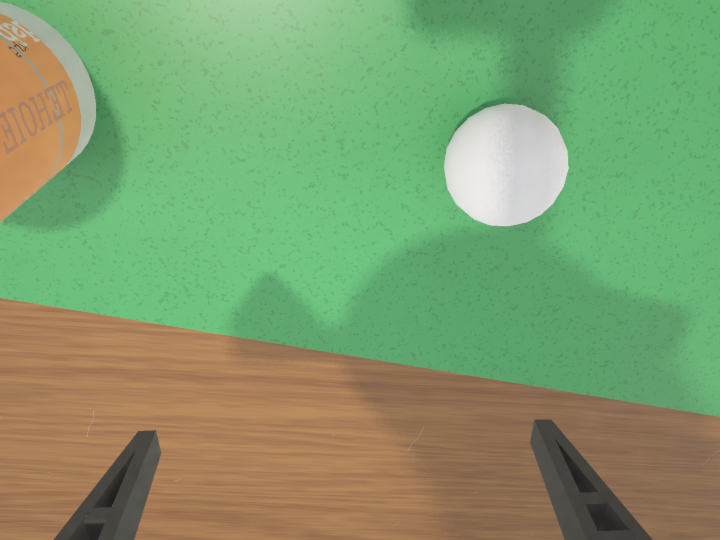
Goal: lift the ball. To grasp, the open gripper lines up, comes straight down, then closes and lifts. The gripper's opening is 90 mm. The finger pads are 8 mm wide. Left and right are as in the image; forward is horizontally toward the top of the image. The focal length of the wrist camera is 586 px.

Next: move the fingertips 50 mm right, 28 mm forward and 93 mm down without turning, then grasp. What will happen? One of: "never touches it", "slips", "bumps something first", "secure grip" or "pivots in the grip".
secure grip

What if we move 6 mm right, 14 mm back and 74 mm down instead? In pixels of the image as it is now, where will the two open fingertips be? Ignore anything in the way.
(235, 315) and (482, 309)
